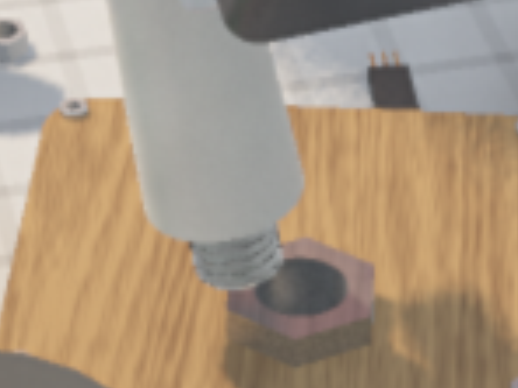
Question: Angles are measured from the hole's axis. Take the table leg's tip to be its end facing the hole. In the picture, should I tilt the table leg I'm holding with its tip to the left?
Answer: Yes

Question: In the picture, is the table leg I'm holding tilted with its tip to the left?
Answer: No

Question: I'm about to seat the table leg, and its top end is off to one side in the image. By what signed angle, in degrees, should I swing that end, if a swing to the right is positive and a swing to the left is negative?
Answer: 10°

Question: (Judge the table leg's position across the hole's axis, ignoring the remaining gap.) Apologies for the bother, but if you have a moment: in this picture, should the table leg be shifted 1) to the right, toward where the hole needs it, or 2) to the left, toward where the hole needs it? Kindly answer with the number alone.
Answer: 1

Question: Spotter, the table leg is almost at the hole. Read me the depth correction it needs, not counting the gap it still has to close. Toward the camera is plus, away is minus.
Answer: -3 mm

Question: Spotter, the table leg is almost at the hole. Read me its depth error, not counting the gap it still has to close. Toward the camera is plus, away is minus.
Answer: +3 mm

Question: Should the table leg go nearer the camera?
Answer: No
